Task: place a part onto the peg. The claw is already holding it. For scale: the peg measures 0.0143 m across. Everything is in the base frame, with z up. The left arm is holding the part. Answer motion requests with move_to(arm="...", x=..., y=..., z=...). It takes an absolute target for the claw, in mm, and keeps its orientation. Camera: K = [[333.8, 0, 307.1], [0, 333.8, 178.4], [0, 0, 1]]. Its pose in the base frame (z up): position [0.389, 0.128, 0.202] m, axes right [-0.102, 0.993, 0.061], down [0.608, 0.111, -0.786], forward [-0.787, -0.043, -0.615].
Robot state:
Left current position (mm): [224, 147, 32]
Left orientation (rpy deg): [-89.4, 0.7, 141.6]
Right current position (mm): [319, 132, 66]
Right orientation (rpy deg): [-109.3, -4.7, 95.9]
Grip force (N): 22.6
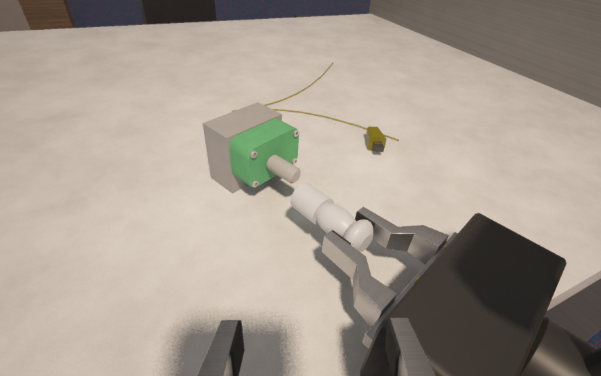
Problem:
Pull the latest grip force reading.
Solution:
22.6 N

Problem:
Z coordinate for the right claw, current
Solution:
66 mm

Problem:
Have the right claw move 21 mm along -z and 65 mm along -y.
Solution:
move_to(arm="right", x=319, y=67, z=45)
